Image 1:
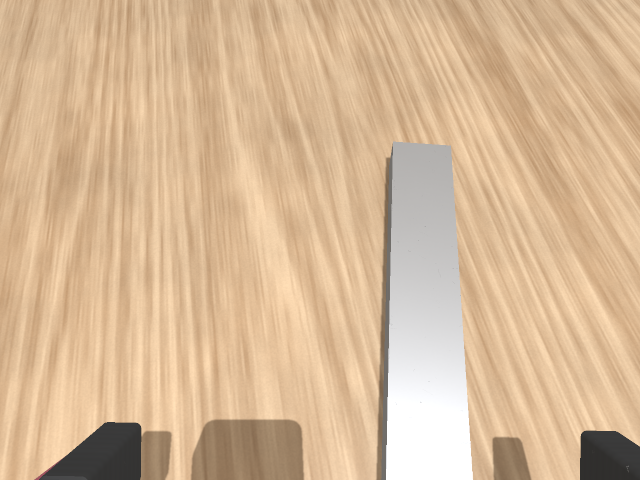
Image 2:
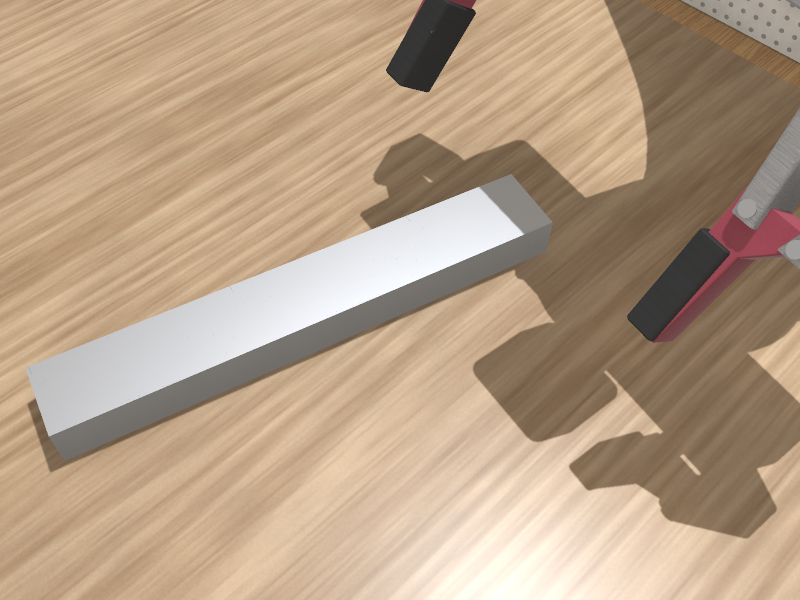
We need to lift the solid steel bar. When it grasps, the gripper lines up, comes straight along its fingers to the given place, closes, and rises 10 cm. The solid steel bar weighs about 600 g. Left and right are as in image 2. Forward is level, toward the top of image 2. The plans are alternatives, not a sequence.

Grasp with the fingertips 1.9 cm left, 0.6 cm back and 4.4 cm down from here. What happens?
It swings in the fingers, since they grip too far from its center of mass.

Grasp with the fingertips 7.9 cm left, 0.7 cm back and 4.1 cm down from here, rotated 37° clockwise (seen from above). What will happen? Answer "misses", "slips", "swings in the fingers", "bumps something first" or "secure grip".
slips

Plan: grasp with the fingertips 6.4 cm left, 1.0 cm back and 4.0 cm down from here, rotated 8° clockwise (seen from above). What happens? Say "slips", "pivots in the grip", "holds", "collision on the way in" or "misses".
holds
